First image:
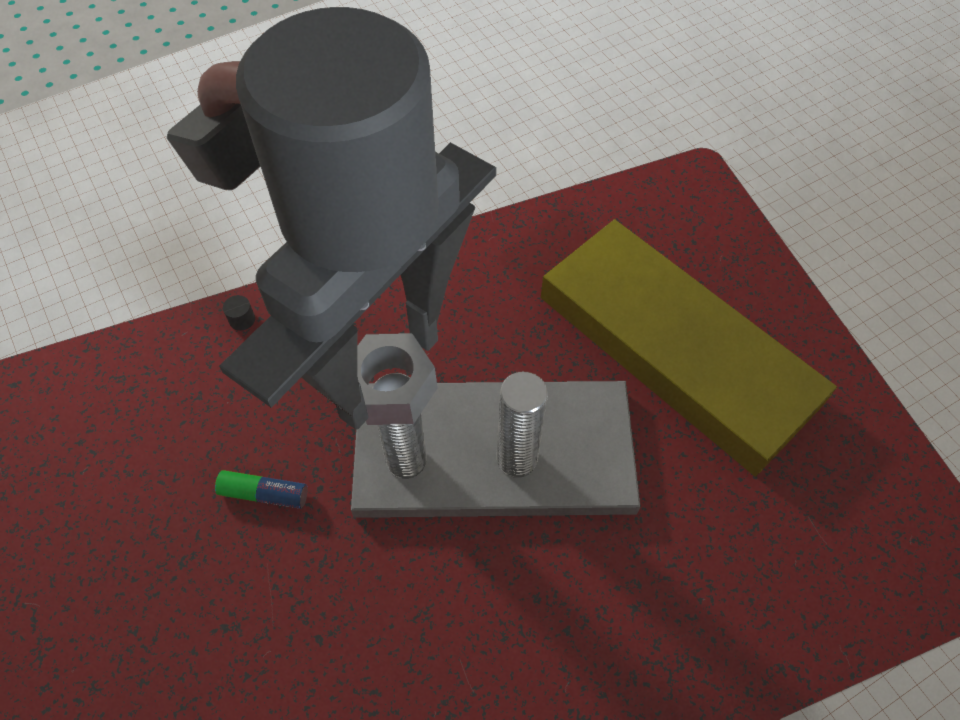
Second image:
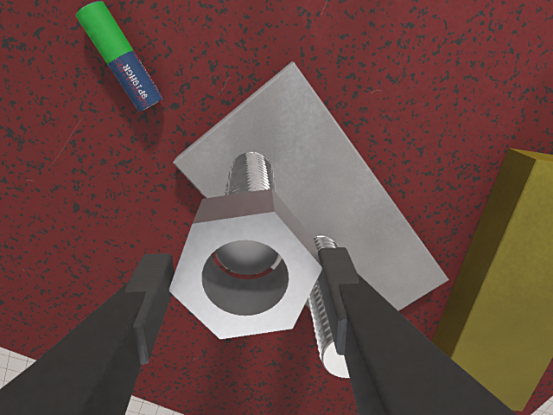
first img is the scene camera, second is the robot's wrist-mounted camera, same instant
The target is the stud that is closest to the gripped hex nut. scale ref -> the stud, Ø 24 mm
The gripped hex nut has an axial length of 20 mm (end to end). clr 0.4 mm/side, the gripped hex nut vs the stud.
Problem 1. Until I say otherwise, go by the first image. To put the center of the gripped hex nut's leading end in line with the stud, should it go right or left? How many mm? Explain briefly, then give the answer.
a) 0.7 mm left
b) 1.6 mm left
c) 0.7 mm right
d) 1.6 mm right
Leading end at (392, 389), stud at (394, 392)
Gap along the axis ≈ 1.8 mm
Pushed straight on, it lands at (392, 391)
Its miss has a component of 1.4 px left
Scale that way ≈ 2.05 px/mm
Offset = 1.4 / 2.05 = 0.7 mm
Answer: c
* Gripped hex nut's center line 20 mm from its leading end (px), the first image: (387, 368)
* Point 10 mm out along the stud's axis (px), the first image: (392, 382)
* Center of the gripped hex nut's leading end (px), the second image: (247, 247)
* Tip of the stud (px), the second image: (247, 247)
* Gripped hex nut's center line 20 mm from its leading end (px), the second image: (245, 278)
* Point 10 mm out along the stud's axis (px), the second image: (246, 262)
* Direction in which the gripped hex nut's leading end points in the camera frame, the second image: [-0.04, -0.35, 0.93]
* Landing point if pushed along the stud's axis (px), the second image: (247, 244)
